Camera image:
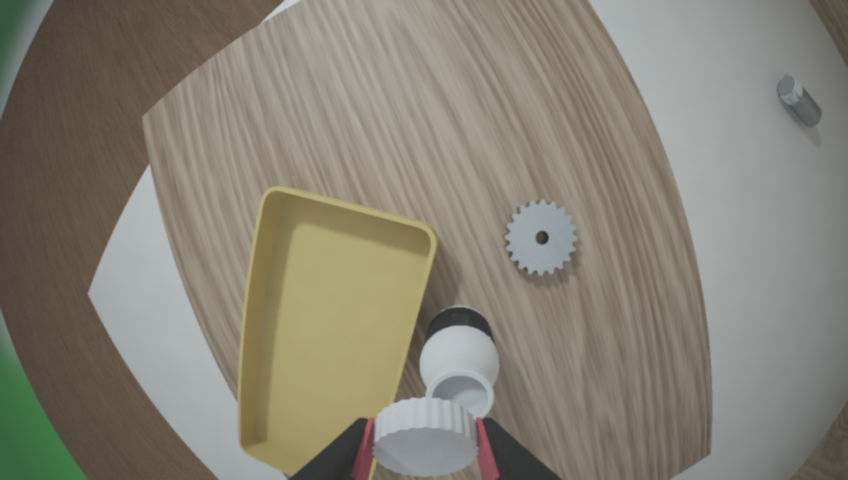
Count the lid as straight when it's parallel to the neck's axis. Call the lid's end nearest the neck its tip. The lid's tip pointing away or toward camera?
toward
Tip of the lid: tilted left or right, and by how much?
Left by 6°
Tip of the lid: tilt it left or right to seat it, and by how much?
Right by 6°
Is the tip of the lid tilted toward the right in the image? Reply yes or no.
no
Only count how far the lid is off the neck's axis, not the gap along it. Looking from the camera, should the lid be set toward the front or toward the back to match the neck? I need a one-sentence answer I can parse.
It should be set toward the back.
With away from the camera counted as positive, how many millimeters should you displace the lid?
4.7 mm
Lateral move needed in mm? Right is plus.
12.0 mm
